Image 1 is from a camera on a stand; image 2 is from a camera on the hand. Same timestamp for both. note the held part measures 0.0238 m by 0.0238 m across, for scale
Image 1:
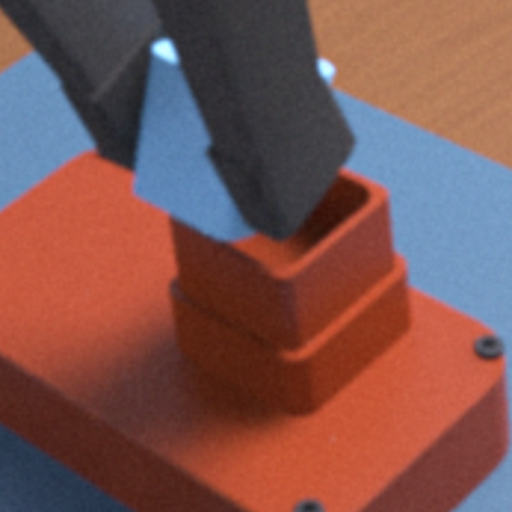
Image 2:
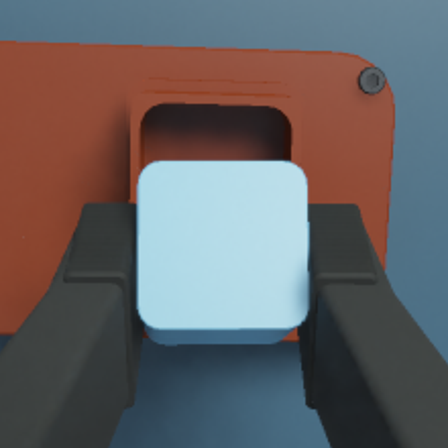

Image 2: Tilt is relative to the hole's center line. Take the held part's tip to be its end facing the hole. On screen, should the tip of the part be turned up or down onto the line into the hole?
up
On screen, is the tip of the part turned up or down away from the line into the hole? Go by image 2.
down
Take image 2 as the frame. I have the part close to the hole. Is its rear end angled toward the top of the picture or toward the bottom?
Top
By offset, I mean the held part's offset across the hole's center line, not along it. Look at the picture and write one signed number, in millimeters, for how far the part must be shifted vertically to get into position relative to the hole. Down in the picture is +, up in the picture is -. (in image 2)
-14.1 mm
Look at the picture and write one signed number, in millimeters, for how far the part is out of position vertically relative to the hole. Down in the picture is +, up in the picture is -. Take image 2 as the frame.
+14.1 mm
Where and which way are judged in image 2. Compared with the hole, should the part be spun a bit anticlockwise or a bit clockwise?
clockwise
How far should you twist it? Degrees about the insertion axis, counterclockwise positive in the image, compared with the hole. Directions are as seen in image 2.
-2
